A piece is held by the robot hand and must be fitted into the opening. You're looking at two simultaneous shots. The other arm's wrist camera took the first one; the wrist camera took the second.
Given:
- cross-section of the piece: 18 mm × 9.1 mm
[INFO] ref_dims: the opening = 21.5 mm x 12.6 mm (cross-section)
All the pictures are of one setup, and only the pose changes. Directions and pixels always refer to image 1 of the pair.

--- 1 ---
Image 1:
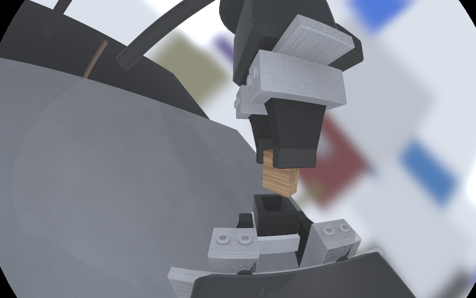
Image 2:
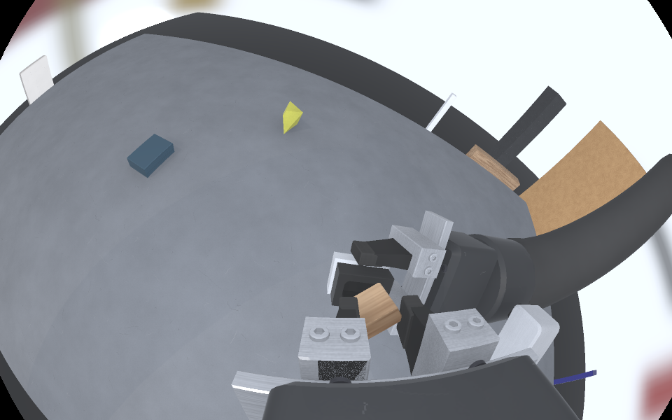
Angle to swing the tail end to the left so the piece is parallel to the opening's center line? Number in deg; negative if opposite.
1

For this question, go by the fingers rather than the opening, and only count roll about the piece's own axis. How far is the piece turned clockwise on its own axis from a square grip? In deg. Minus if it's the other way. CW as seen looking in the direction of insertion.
-28

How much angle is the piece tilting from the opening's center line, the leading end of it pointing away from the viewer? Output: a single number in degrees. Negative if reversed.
8

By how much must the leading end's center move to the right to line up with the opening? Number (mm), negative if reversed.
-2.4

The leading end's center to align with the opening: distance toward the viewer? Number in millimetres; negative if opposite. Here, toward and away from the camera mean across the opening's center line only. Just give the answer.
0.8

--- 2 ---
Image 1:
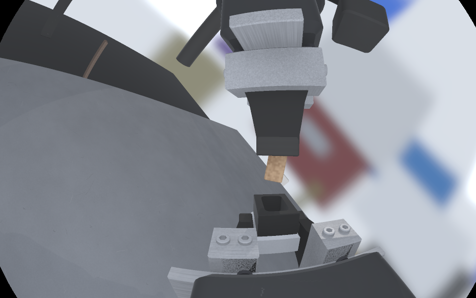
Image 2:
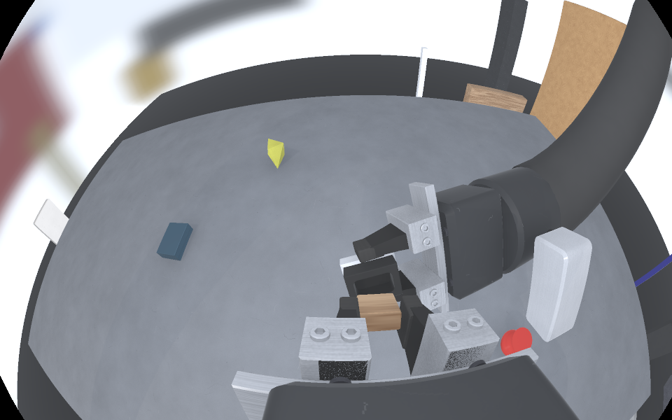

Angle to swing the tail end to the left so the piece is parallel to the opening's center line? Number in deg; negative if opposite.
10

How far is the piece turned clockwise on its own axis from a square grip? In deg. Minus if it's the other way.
-4

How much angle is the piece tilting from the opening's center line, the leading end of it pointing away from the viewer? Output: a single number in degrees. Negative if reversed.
-2

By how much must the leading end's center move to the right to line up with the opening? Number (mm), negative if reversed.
1.1

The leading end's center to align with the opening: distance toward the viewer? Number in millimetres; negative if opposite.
1.5

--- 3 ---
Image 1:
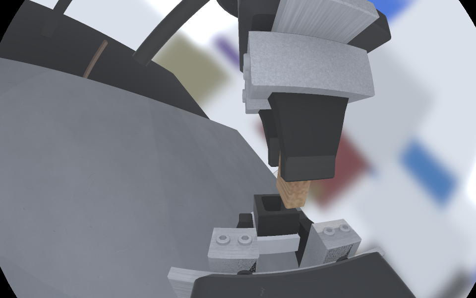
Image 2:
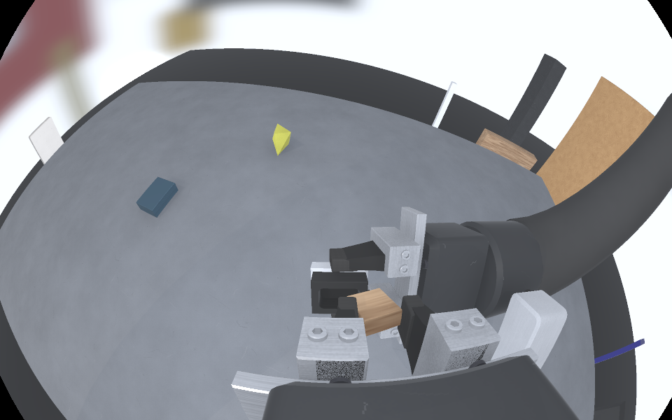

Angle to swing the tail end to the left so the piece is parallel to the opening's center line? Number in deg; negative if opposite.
4

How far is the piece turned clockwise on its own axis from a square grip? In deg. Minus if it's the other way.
-5

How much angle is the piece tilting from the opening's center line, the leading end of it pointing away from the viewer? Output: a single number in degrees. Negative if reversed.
18

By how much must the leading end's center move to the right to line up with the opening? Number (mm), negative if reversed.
-7.6

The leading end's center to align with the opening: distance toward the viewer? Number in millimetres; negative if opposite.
-10.1

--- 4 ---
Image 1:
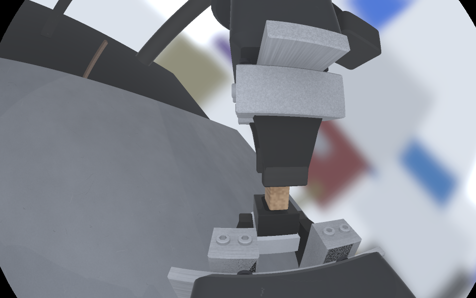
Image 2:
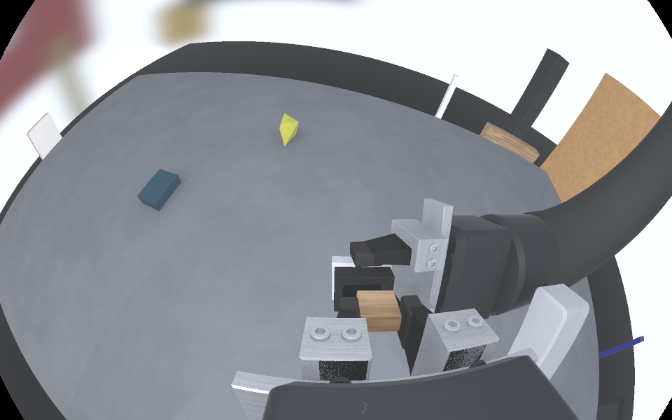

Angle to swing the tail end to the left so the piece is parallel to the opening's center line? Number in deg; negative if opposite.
0

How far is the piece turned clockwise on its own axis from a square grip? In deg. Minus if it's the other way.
0

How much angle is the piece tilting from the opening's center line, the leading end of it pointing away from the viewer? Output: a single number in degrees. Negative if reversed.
-2

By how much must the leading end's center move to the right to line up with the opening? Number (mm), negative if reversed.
-0.8

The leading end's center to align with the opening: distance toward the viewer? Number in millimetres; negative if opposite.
-5.3
